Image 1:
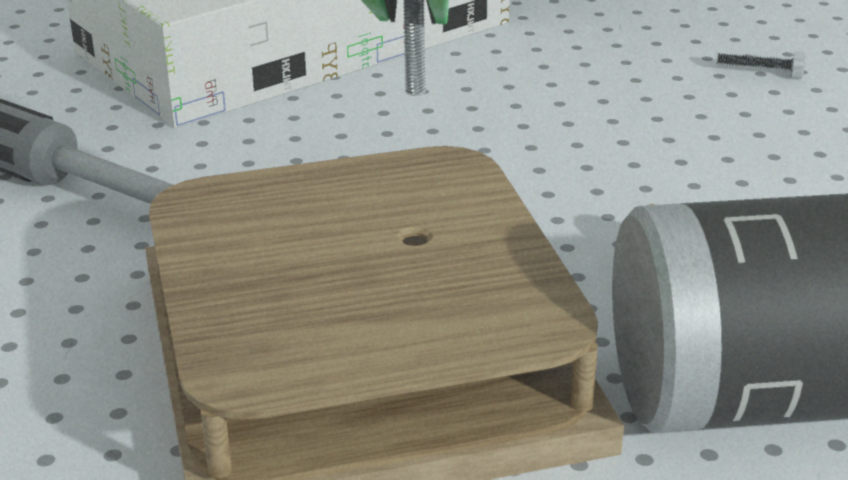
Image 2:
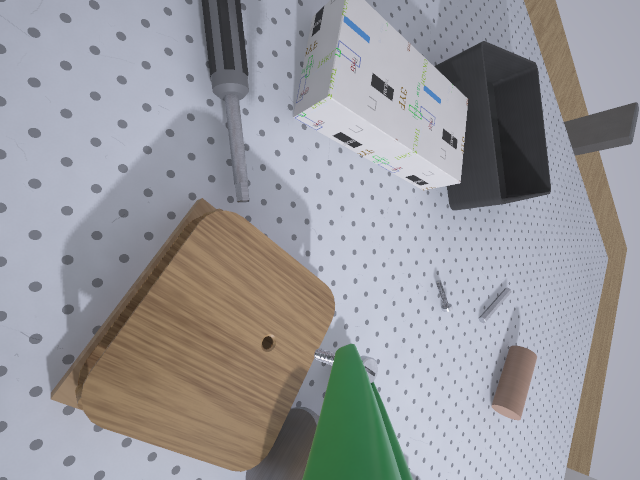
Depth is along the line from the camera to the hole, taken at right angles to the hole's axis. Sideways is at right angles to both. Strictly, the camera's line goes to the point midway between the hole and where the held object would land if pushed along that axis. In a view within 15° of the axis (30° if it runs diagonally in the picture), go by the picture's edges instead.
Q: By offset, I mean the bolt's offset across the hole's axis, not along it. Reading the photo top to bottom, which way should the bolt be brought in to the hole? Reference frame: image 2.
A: Toward the bottom
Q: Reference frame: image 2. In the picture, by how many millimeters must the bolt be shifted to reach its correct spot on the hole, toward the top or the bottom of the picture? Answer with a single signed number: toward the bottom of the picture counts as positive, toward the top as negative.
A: +3 mm
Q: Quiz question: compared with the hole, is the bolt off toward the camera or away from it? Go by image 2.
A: Away from it
